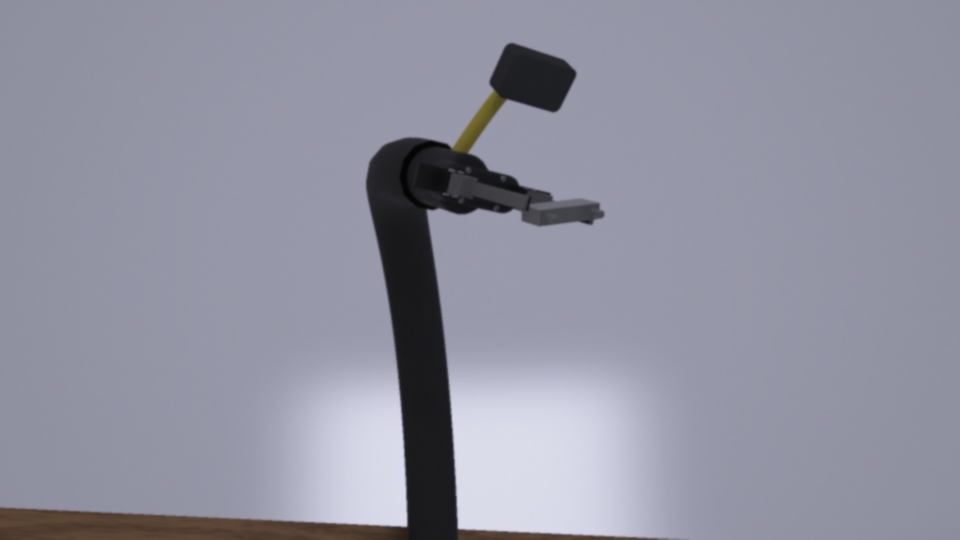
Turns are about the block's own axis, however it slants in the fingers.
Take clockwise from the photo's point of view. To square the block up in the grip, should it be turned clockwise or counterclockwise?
Clockwise

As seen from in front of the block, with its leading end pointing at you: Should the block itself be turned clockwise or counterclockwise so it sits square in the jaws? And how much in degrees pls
16° clockwise

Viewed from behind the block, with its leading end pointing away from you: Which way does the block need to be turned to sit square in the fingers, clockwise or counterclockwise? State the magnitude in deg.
16° counterclockwise

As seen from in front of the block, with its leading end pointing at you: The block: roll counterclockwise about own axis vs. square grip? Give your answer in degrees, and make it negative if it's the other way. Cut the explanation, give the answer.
16
